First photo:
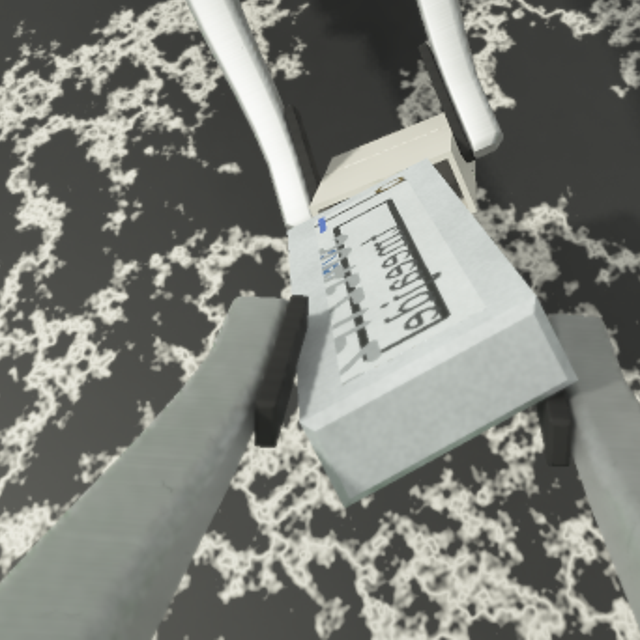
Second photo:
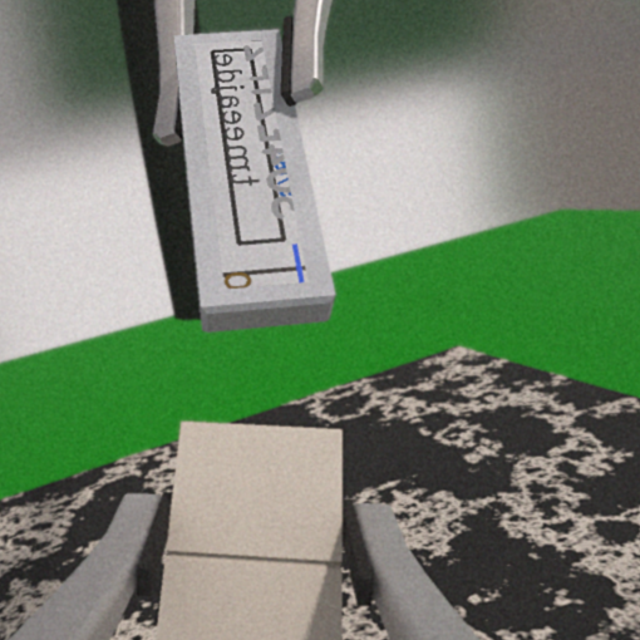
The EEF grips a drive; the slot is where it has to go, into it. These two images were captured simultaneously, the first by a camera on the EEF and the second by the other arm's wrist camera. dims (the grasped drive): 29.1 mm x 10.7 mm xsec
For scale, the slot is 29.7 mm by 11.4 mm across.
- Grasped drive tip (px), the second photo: (268, 317)
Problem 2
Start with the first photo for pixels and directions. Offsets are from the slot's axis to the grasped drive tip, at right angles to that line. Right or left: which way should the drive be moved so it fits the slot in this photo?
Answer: right
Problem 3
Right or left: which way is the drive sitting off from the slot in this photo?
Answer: left
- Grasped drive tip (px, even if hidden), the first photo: (369, 217)
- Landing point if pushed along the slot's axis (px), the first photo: (379, 182)
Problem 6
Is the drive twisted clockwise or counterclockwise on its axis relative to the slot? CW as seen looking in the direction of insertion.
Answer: Counterclockwise
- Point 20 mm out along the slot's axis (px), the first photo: (386, 239)
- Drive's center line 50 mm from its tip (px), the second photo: (241, 146)
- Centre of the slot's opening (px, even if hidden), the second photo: (261, 437)
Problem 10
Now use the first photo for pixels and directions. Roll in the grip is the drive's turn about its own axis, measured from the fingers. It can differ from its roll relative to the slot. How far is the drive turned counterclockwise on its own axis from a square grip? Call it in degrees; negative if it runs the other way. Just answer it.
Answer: 29
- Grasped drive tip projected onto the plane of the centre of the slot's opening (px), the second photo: (262, 426)
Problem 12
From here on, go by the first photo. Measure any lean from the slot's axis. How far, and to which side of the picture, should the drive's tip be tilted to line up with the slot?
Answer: 9° to the right
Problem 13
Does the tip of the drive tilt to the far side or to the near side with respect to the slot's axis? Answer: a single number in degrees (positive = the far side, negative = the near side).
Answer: 6
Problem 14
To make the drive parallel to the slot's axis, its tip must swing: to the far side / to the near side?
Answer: Near side
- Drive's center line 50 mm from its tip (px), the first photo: (401, 298)
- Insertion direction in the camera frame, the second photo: [-0.07, 0.85, -0.53]
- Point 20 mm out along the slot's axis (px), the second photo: (266, 350)
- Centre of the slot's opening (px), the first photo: (392, 209)
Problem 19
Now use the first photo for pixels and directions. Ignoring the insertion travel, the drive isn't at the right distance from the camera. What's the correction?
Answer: Move it farther from the camera.
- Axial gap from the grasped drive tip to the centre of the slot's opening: 0.025 m
